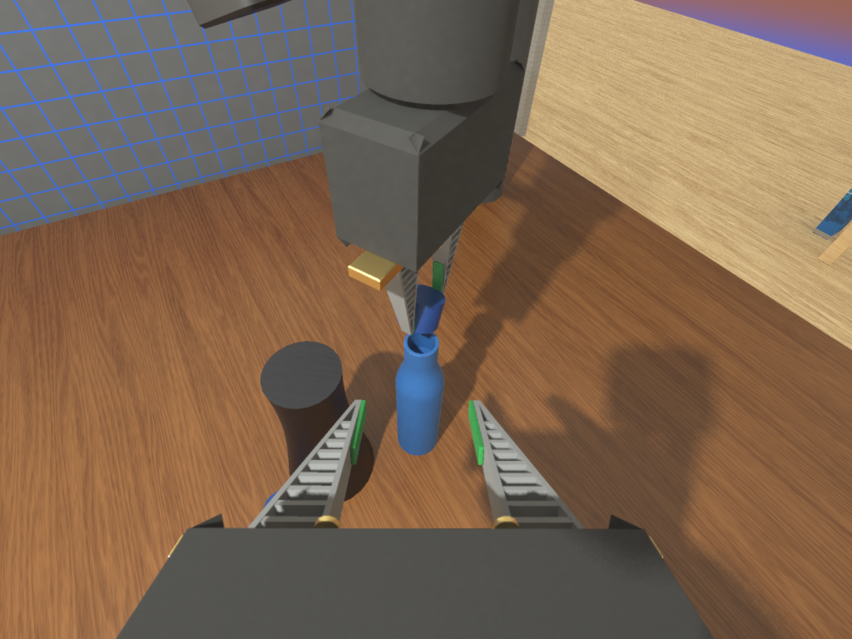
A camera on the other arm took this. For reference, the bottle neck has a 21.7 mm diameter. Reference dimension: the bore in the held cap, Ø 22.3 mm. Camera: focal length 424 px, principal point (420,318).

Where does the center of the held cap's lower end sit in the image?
(417,322)
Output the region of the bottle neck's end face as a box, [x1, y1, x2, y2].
[404, 328, 438, 355]
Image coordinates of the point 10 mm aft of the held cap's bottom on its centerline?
(421,307)
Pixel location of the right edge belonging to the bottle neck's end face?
(438,342)
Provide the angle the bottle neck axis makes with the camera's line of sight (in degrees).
38
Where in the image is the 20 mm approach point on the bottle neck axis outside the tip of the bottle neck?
(422,320)
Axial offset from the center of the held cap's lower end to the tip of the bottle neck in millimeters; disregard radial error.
17 mm
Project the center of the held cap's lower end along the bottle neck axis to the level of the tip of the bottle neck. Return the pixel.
(416,339)
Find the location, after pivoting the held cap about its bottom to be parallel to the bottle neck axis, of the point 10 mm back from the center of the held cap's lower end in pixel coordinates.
(417,310)
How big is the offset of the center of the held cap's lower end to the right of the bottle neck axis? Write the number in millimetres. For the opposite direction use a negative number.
-3
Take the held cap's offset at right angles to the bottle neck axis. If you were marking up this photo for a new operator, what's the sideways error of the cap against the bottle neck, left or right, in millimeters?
Left, 3 mm
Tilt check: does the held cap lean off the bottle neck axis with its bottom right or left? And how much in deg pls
11° left
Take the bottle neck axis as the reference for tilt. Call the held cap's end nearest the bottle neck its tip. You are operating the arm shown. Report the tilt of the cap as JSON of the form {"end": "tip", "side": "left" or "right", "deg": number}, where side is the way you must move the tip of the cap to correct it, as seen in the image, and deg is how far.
{"end": "tip", "side": "right", "deg": 11}
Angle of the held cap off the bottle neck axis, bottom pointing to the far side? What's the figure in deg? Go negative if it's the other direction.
-19
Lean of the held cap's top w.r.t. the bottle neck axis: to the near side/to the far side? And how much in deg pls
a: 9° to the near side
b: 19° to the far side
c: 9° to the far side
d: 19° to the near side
b
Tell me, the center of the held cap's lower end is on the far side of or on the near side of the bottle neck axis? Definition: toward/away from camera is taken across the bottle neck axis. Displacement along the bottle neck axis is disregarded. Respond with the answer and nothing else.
far side
